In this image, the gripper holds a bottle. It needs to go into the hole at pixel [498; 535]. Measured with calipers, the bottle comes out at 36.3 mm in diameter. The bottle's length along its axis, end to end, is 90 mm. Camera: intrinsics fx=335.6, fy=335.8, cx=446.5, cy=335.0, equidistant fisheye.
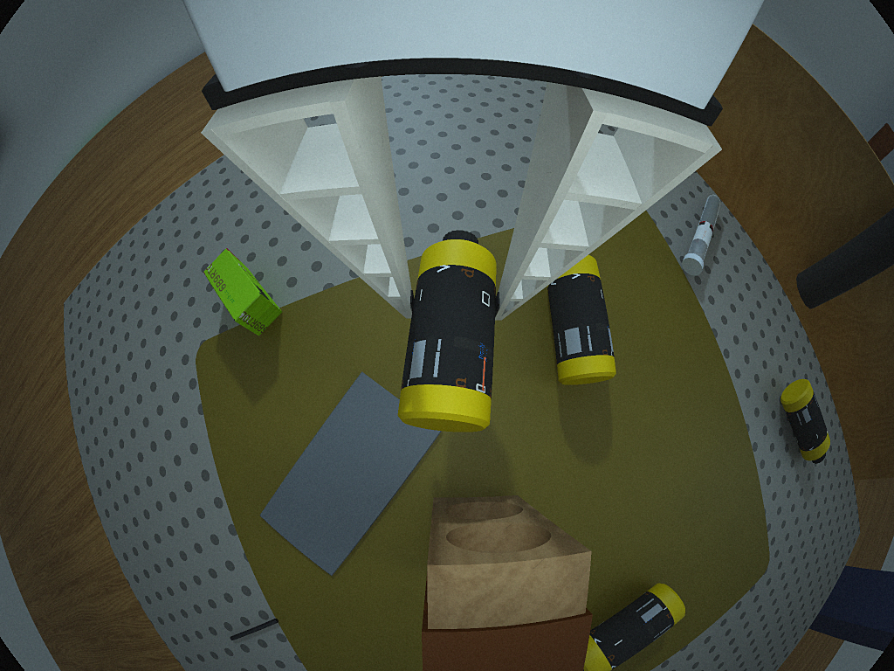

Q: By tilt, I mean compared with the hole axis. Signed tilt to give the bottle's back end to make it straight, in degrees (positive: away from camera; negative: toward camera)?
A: -8°
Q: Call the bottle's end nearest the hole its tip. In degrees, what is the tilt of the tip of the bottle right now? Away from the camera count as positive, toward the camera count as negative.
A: -8°
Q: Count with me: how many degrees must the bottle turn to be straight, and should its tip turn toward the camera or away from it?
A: 8 degrees, away from the camera.
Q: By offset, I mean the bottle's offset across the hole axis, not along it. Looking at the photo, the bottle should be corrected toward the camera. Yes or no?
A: Yes
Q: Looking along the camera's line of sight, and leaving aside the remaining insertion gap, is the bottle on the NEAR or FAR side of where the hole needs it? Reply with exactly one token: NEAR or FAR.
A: FAR
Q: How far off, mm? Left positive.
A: 21.2 mm
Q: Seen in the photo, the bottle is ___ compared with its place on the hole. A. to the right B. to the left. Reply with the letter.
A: B
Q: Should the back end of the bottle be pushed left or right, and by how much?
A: Left, 5°
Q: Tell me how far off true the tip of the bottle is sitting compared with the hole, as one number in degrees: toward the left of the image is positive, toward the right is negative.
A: 5°
